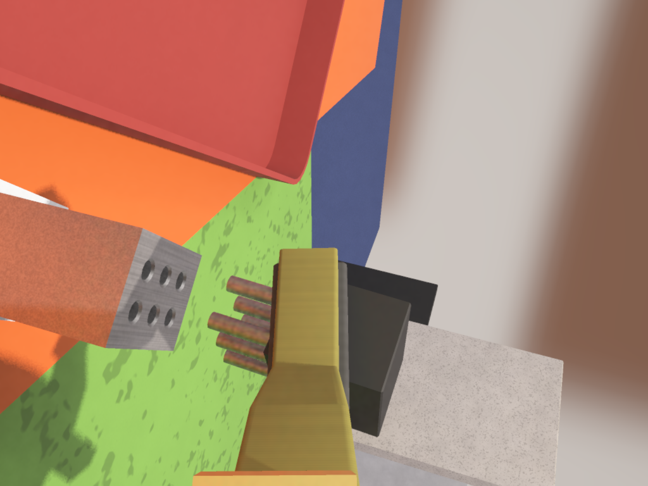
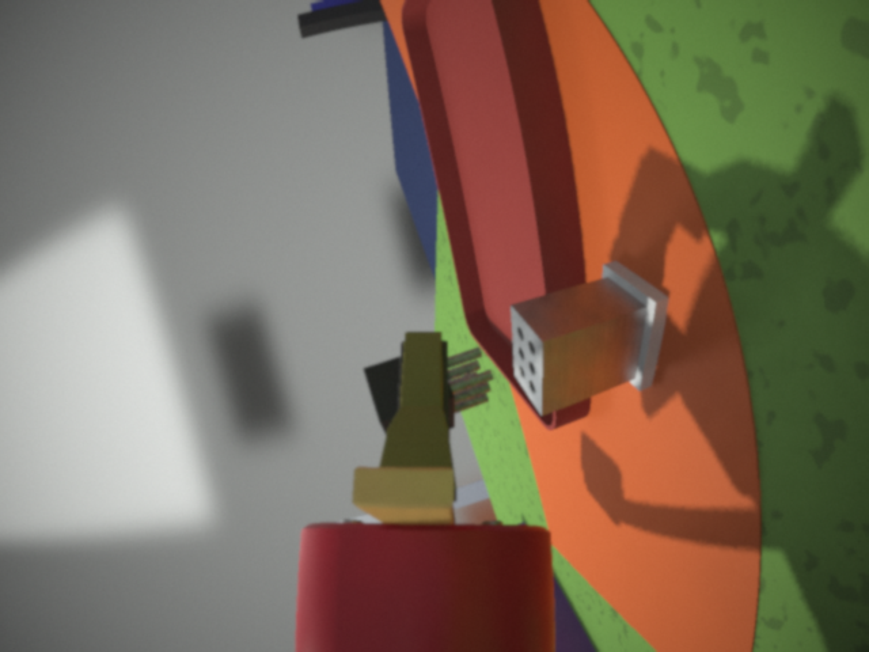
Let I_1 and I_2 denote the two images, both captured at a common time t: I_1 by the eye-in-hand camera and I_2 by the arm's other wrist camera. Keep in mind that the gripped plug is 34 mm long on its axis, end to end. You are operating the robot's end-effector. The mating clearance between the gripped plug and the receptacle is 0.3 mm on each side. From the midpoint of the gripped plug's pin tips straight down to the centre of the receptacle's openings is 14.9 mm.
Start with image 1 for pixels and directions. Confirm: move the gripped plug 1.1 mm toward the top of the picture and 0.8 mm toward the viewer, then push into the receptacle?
No. Tilt the gripped plug's rear end 2.3 degrees toward the top of the picture, pivoting on its leading end. Turn it 23.4 degrees anticlockwise, as seen from its rear end. Then make that move, and guide it straight in.

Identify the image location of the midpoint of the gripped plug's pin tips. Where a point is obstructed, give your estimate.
[228, 320]

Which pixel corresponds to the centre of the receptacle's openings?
[159, 295]

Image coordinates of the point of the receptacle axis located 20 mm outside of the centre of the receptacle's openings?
[253, 321]

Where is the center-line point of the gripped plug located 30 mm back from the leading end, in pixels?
[375, 367]

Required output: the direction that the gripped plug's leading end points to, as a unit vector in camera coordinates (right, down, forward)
[-0.94, -0.26, 0.22]

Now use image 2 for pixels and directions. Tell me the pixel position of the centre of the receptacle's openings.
[526, 361]

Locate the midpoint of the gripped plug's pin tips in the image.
[483, 375]

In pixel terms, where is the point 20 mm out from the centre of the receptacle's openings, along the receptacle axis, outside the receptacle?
[467, 380]

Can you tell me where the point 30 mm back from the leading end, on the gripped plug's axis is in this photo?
[389, 407]

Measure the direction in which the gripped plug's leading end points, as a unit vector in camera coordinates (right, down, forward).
[0.94, -0.30, 0.15]

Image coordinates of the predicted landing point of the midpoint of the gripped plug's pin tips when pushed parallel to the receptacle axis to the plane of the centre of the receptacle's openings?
[528, 361]

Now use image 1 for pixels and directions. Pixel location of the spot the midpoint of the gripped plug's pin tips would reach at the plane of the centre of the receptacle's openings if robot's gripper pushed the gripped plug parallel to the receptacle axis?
[159, 301]
